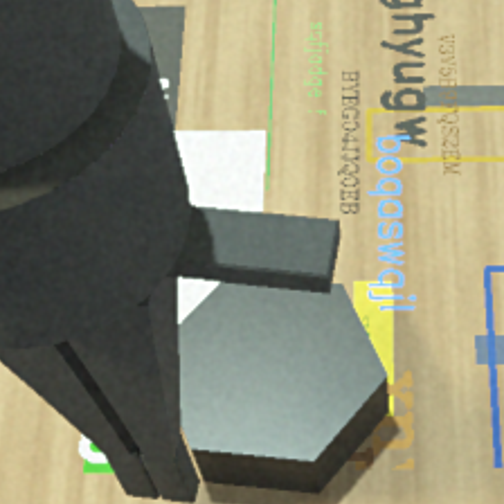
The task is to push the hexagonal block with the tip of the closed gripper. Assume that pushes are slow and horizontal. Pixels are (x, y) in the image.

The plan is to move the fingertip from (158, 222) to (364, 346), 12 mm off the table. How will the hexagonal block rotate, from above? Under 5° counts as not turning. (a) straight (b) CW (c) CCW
b

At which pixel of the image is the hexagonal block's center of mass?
(273, 382)

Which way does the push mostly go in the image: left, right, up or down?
right
